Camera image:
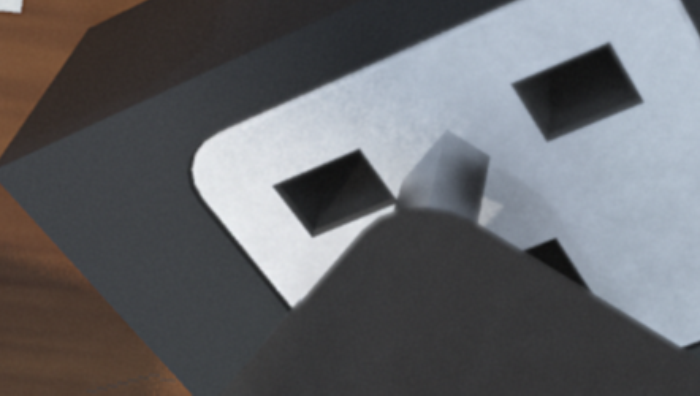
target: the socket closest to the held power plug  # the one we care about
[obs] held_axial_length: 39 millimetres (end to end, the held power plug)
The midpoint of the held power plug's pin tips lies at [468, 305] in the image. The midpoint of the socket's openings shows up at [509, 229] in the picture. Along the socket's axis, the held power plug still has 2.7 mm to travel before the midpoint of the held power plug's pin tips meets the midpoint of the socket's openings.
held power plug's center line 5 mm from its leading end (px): [460, 350]
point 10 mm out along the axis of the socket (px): [503, 316]
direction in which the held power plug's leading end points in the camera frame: [0.09, -0.50, 0.86]
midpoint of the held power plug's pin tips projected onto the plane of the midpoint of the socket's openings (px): [470, 283]
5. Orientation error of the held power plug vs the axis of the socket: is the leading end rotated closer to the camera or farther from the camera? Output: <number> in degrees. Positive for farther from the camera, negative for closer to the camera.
-1
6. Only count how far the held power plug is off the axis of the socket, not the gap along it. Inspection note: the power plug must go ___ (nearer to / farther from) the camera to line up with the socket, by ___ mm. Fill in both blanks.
Nearer to, 6.2 mm
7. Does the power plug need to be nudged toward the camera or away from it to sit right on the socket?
Toward it
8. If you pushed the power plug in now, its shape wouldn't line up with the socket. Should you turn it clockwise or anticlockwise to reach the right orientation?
Turn it clockwise.
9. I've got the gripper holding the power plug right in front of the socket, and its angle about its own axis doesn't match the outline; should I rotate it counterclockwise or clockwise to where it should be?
Rotate it 27° clockwise.
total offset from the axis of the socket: 6.8 mm
